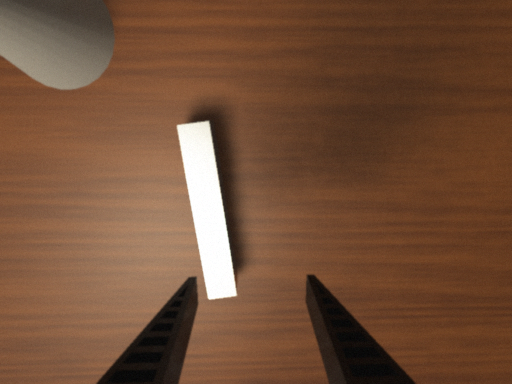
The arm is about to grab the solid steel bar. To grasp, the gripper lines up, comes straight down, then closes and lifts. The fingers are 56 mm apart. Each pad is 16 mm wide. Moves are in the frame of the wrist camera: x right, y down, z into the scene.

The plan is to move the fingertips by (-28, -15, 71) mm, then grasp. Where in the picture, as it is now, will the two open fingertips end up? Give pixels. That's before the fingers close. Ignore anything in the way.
(177, 241) and (253, 239)

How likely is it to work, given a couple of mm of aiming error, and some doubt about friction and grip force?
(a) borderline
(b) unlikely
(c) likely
c

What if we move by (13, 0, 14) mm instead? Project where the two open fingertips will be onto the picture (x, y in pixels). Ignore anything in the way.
(225, 282) and (325, 281)
